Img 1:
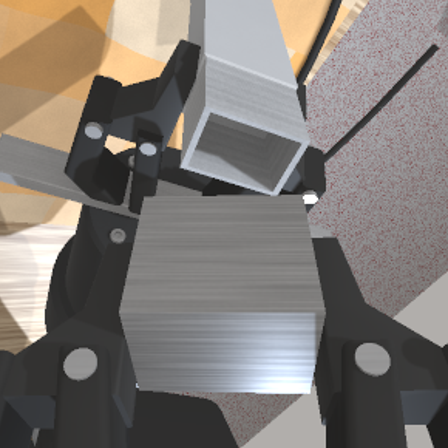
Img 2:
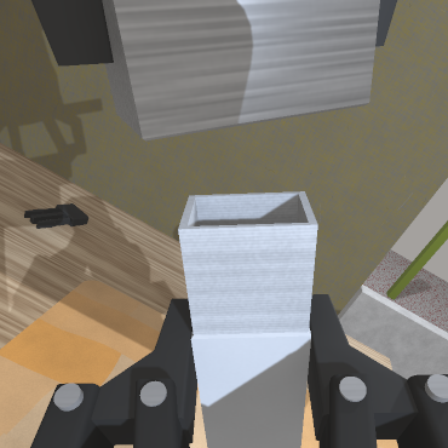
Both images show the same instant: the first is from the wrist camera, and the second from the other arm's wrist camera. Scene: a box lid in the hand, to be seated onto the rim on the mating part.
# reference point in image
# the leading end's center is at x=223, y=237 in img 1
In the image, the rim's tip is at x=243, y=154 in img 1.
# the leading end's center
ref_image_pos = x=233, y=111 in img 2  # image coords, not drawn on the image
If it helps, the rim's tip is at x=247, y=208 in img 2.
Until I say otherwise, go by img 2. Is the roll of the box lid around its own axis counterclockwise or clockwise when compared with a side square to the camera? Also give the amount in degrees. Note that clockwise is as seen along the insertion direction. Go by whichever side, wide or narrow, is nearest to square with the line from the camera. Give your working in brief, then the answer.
Across its leading end, its midline runs from x=128, y=127 to x=322, y=98
Square to the camera, that would run from x=129, y=120 to x=337, y=102
So it's rolled about 21° counterclockwise
Answer: counterclockwise, 21°

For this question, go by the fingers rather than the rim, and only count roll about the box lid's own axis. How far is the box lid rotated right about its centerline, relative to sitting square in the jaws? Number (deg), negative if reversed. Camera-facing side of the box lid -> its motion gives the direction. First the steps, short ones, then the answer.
Across its leading end, its midline runs from x=128, y=127 to x=322, y=98
Square in the fingers, that would run from x=128, y=127 to x=322, y=98
So it's rolled about 0°
Answer: 0

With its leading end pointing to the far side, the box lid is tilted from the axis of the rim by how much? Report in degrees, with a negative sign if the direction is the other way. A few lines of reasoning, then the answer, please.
If it were straight, the box lid would be seen about 81° from end-on
It's seen about 82° from end-on
Its rear end leans 82 - 81 = 1° to the far side, so its leading end points to the near side
Answer: -1

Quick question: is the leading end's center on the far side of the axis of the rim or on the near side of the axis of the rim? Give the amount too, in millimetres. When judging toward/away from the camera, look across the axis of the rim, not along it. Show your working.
Img 2: leading end at x=233, y=111, rim at x=247, y=208
Img 1: leading end at x=223, y=237, rim at x=243, y=154
Let g be the gap along the axis, d the offset away from img 2's camera, and s the offset to the right in img 2
s ≈ -1.7 mm
In img 2 it looks 13.1 mm out along the axis: 0.93 g + 0.38 d = 13.1
In img 1 it looks 15.6 mm out along the axis: 0.56 g - 0.73 d + 0.38 s = 15.6
Solving: g = 17.6 mm, d = -8.7 mm
Answer: near side, 8.7 mm

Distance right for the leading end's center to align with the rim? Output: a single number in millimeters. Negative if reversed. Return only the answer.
1.7

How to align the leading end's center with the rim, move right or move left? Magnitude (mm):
right, 1.7 mm

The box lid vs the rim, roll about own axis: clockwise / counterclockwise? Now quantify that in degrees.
counterclockwise, 23°

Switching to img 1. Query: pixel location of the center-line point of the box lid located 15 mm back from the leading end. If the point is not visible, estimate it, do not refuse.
x=223, y=296

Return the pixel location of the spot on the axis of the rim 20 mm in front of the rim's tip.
x=249, y=217

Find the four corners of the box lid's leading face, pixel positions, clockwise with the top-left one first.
x=144, y=195, x=302, y=193, x=293, y=274, x=157, y=275

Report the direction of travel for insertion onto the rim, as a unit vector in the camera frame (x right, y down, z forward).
[0.01, -0.68, 0.73]

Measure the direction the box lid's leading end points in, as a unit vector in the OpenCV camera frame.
[0.04, -0.67, 0.75]

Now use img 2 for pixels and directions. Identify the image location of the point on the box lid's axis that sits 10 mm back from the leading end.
x=225, y=22

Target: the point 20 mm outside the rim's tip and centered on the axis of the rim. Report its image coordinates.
x=243, y=84

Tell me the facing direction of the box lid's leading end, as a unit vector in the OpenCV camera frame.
[0.07, 0.83, 0.56]

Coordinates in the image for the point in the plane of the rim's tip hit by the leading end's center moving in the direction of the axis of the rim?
x=238, y=229

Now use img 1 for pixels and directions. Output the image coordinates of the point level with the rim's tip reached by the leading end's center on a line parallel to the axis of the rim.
x=221, y=182

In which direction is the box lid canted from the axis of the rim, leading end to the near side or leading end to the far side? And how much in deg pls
far side, 2°
